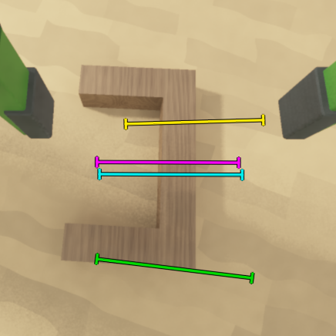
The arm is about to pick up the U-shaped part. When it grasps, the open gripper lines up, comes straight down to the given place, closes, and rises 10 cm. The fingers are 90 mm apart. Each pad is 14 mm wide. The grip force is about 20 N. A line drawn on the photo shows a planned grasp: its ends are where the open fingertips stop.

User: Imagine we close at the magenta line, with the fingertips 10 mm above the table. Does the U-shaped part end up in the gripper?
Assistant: Yes
